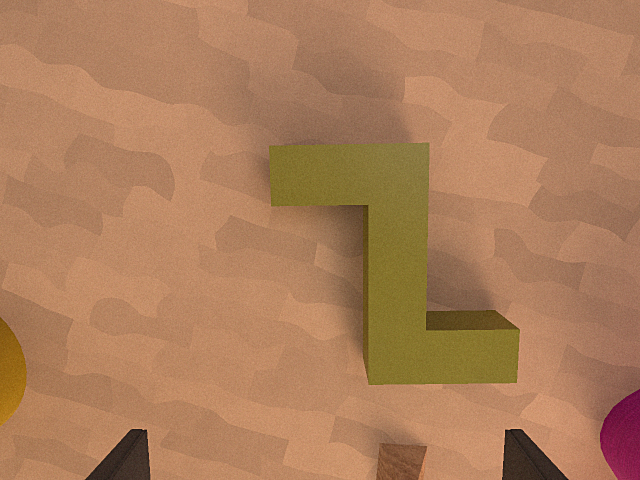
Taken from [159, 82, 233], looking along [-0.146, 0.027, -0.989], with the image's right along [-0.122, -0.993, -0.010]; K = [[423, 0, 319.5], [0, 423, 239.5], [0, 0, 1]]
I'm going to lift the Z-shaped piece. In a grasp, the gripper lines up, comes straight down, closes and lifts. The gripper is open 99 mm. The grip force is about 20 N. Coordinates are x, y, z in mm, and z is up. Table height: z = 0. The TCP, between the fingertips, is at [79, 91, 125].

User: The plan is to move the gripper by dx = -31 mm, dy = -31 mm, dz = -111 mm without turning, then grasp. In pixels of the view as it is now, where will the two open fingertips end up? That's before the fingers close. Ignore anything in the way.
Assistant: [297, 374] and [478, 374]

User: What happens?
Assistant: A finger hits the Z-shaped piece on the way in.

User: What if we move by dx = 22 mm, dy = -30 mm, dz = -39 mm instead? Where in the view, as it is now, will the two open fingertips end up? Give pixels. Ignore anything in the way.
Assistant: [262, 331] and [536, 331]

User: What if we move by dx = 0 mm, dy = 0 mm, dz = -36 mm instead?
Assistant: [190, 400] and [461, 399]

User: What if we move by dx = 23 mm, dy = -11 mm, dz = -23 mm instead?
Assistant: [197, 351] and [500, 350]

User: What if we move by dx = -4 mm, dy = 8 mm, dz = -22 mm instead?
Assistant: [154, 437] and [450, 437]

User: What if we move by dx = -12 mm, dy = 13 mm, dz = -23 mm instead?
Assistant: [146, 457] and [438, 457]
